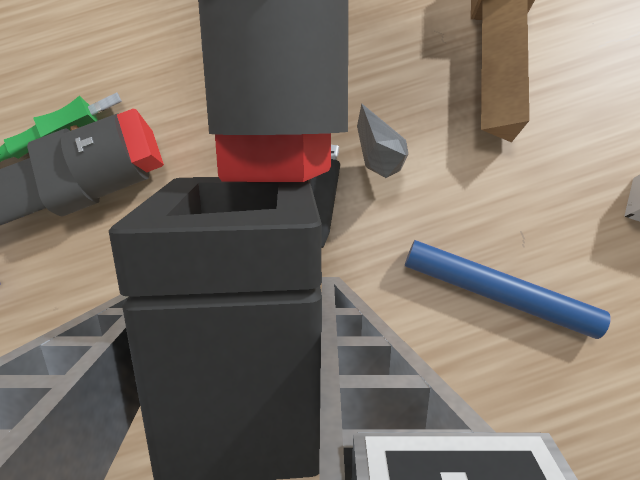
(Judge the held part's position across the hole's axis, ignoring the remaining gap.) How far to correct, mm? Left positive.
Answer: 8.5 mm
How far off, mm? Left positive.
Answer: -8.5 mm
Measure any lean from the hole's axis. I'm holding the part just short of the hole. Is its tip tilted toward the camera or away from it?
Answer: Toward the camera.
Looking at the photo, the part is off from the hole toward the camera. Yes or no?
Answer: No
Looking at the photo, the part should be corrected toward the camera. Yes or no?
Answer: Yes
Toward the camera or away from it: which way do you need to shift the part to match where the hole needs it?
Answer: Toward
